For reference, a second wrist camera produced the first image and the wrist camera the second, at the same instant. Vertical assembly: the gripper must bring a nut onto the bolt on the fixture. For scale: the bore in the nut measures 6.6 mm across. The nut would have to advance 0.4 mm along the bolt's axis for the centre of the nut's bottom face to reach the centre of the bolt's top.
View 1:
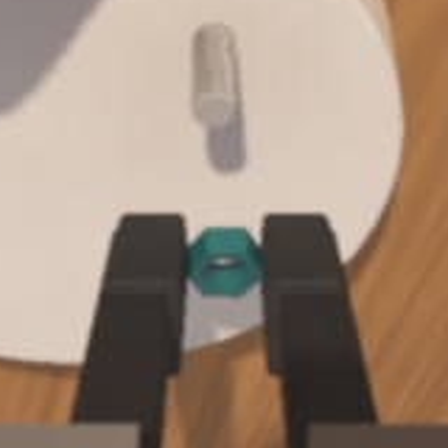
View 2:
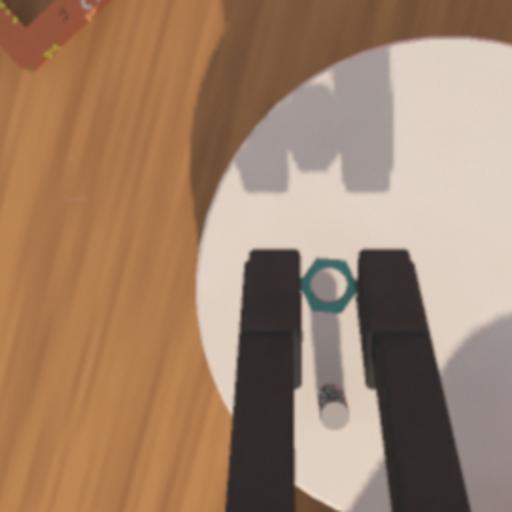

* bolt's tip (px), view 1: (213, 112)
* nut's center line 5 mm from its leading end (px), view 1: (225, 275)
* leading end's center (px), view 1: (223, 247)

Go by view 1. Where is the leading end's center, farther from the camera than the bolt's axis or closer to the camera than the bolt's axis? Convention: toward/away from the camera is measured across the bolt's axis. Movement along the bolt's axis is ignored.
farther
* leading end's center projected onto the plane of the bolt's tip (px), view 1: (223, 245)
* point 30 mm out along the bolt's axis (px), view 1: (211, 292)
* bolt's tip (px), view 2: (334, 416)
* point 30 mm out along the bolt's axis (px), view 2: (345, 466)

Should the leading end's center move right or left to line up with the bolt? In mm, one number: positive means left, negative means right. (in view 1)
1

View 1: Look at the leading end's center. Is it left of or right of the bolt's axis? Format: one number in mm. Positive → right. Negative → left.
1
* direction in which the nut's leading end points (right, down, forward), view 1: [-0.05, -0.68, 0.73]
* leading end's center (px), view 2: (328, 283)
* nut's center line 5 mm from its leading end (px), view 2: (328, 286)
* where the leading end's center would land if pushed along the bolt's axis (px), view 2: (328, 283)

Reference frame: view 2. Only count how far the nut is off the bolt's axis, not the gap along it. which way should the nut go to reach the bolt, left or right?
right

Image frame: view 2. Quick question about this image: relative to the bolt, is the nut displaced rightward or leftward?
It's displaced leftward.
